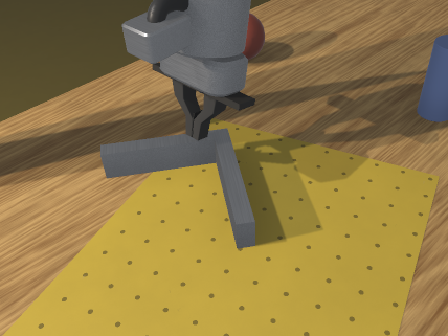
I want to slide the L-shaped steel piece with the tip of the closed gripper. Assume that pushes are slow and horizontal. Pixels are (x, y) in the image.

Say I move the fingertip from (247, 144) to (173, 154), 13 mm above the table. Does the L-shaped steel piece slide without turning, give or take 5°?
No.
